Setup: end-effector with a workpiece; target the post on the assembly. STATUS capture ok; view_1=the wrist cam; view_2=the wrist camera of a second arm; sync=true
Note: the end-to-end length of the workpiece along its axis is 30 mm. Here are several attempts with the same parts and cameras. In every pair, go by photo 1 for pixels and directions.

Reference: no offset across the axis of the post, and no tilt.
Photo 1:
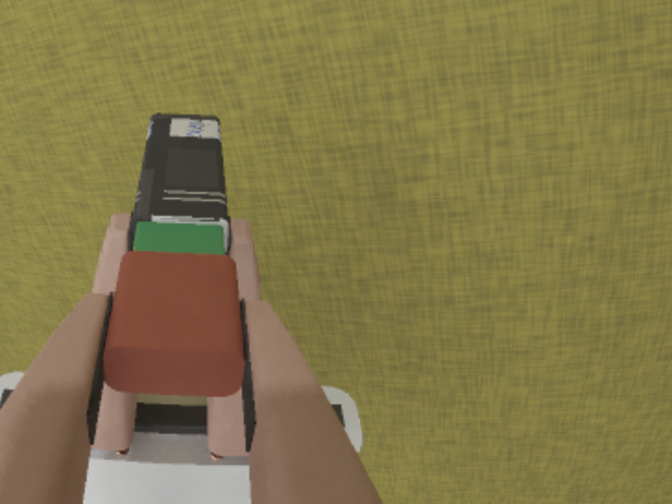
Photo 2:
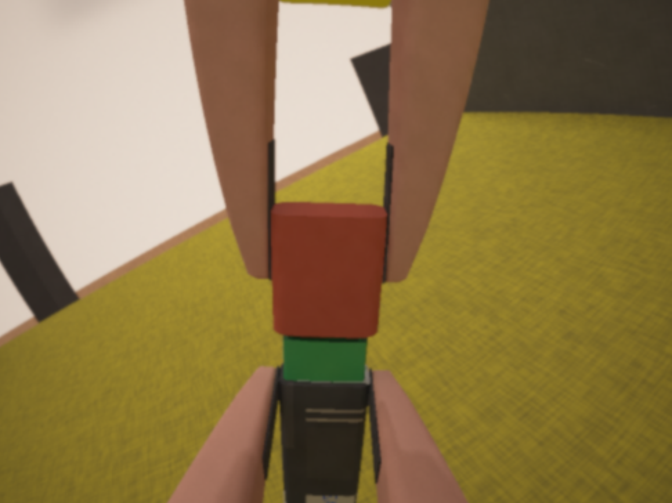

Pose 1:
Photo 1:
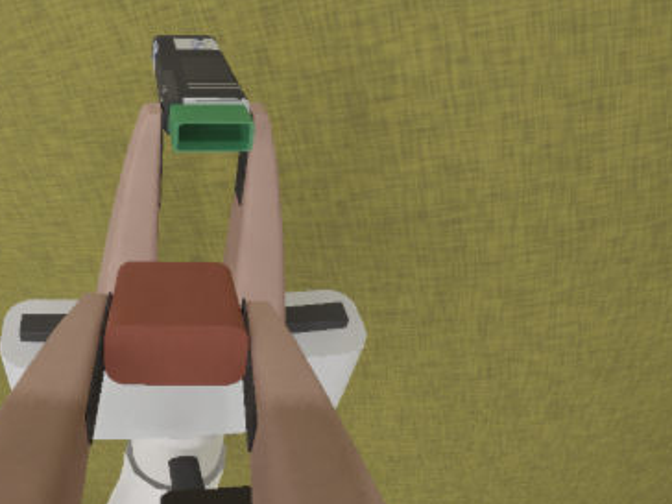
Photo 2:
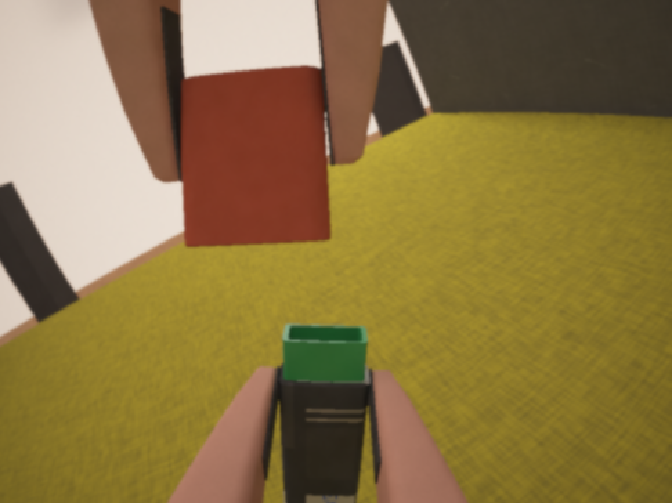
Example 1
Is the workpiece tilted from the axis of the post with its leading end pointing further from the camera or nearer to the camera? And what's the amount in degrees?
further, 15.8°
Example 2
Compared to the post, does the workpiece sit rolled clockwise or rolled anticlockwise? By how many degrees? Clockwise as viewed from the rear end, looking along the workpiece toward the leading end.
0.0°
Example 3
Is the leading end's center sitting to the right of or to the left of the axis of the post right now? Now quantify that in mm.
left, 17.6 mm
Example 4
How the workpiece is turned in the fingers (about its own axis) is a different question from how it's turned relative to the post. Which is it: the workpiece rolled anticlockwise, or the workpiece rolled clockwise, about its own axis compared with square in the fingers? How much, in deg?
anticlockwise, 1.2°
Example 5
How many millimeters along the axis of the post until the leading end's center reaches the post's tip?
32.3 mm

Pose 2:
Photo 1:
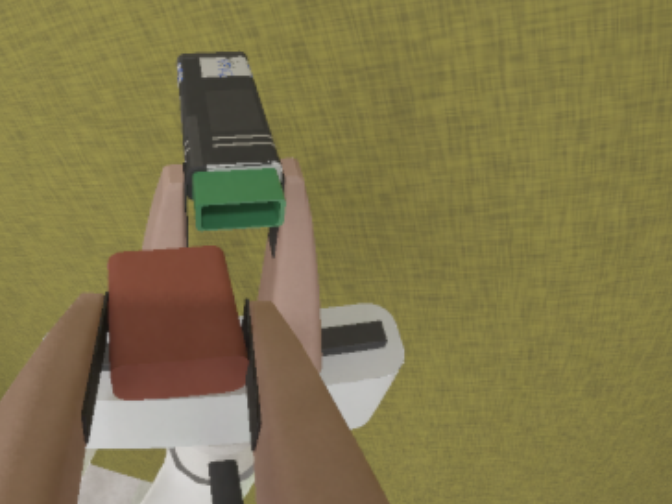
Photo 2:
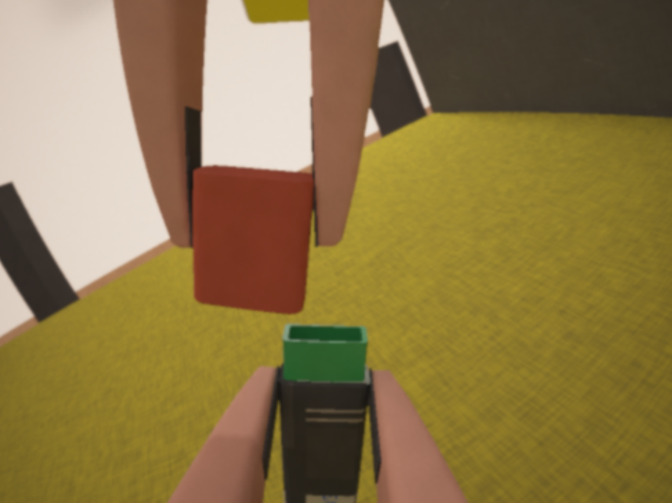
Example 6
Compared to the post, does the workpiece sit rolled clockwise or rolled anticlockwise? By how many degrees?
clockwise, 1.6°
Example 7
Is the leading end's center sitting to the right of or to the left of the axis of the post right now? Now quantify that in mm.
left, 18.6 mm
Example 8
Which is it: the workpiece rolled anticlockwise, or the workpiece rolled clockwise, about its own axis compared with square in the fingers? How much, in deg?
anticlockwise, 2.3°
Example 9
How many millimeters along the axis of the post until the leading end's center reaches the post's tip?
11.8 mm

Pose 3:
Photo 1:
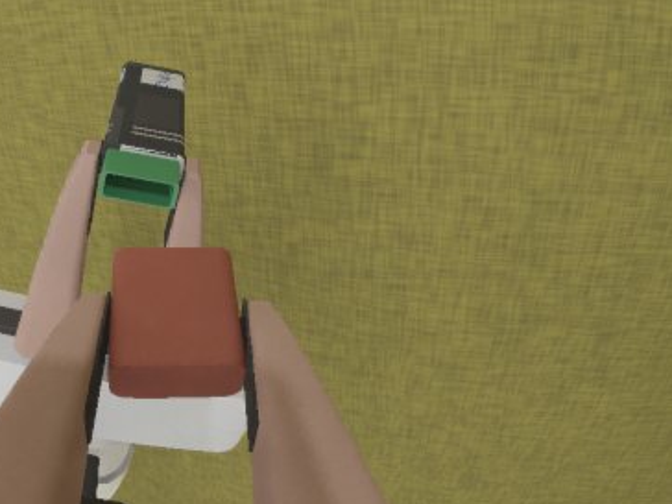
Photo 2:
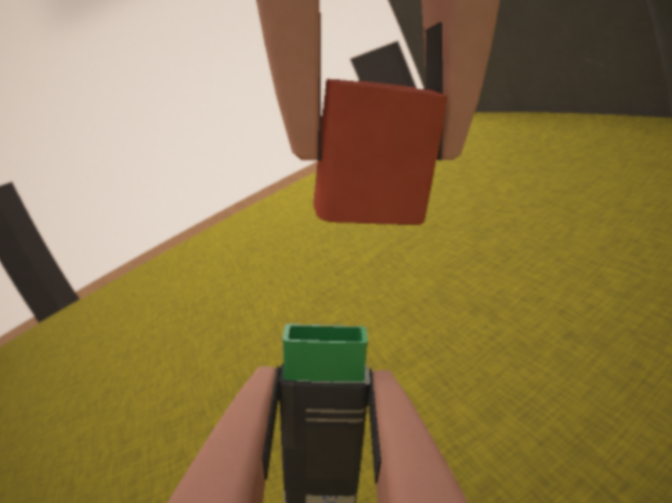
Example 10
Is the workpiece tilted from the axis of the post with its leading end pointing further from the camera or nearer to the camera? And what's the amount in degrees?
nearer, 8.2°
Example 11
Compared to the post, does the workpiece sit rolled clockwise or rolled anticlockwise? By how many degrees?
anticlockwise, 9.4°
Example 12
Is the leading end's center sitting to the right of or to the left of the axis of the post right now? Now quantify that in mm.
right, 9.8 mm
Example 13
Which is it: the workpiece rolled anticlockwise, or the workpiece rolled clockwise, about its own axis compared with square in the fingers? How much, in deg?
clockwise, 0.4°
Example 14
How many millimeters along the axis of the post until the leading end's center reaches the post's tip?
31.9 mm

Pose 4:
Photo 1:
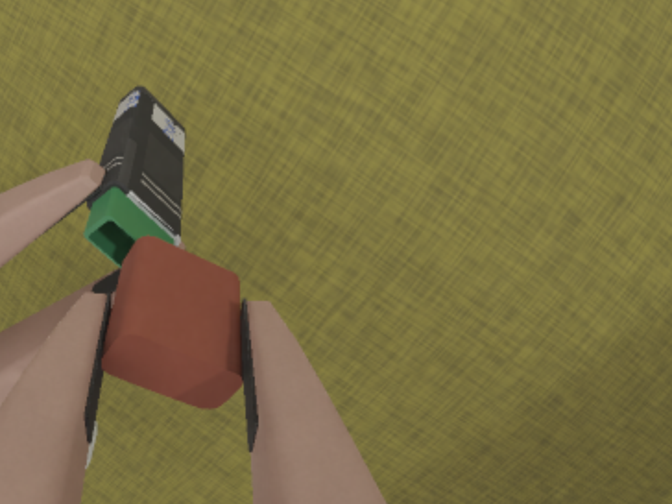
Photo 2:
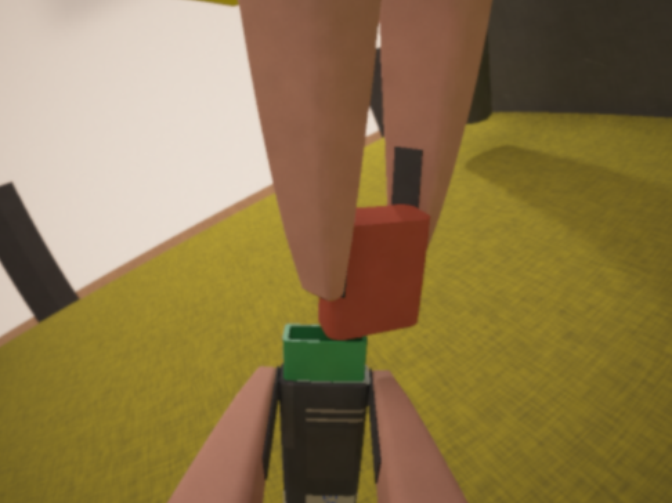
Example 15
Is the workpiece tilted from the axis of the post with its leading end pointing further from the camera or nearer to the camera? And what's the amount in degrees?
nearer, 1.9°
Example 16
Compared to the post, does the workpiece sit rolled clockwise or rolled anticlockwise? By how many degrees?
anticlockwise, 19.3°
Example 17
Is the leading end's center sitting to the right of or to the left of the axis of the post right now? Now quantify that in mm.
right, 12.4 mm
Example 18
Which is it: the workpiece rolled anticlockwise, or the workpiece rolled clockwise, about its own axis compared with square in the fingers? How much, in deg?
clockwise, 26.2°
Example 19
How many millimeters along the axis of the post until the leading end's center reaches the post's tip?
0.8 mm
